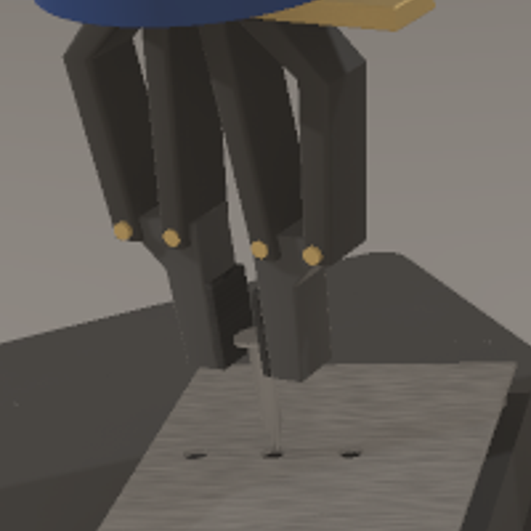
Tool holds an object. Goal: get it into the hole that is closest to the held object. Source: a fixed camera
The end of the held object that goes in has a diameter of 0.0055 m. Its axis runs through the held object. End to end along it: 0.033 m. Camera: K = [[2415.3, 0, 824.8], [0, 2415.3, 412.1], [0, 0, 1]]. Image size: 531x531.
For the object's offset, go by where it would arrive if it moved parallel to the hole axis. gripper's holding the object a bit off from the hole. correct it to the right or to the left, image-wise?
to the left

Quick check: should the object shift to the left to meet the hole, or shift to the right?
It should shift to the left.

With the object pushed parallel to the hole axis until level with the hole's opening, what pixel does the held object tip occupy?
(277, 453)

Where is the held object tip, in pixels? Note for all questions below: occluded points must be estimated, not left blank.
(276, 449)

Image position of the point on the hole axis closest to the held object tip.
(272, 448)

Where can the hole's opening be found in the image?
(273, 452)

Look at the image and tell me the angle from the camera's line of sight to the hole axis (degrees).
64 degrees

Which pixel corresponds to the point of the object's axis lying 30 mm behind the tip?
(258, 345)

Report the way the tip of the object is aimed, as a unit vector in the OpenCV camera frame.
[0.06, 0.91, 0.42]

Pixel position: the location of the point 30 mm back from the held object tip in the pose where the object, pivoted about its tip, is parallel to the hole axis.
(262, 346)
